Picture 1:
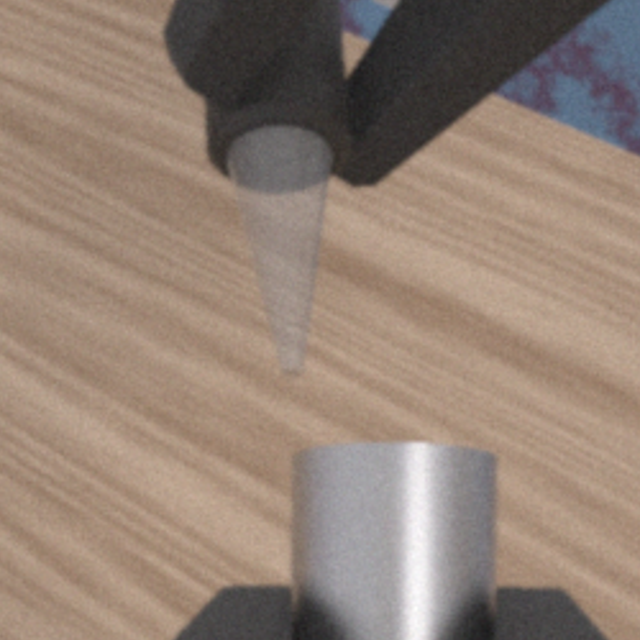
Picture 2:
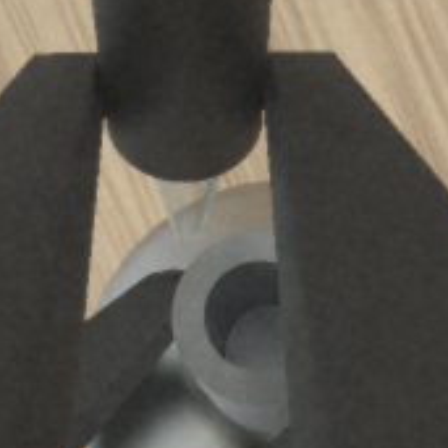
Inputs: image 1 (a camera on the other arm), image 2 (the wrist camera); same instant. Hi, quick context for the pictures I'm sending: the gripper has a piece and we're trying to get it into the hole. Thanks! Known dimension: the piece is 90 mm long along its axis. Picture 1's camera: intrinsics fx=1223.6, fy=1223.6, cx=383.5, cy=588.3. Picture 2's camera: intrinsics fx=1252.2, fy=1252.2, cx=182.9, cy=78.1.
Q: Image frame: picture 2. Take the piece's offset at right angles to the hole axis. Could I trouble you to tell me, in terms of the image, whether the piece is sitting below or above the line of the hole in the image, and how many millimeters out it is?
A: Above, 6.4 mm
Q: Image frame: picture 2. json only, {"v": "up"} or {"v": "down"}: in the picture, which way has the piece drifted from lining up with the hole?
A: {"v": "up"}
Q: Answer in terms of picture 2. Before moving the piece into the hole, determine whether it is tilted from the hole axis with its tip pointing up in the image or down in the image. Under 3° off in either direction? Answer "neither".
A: Down
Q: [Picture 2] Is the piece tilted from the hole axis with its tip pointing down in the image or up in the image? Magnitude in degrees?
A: 12° down
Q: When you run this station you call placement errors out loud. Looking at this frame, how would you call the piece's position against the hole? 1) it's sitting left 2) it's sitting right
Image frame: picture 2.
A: 1
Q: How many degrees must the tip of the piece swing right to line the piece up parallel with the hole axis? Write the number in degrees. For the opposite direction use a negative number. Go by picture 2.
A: 7
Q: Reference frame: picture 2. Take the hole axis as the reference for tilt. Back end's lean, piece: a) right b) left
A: a
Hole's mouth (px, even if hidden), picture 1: (394, 458)
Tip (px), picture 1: (292, 372)
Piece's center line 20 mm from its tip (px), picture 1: (280, 173)
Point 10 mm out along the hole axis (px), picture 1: (395, 345)
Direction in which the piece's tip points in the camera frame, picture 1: [0.07, 0.96, -0.26]
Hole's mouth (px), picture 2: (258, 315)
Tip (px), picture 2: (187, 237)
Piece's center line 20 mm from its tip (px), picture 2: (184, 130)
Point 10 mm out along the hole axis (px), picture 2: (250, 293)
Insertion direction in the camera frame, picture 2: [0.13, 0.38, 0.92]
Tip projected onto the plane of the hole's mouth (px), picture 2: (196, 256)
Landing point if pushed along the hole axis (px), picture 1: (291, 456)
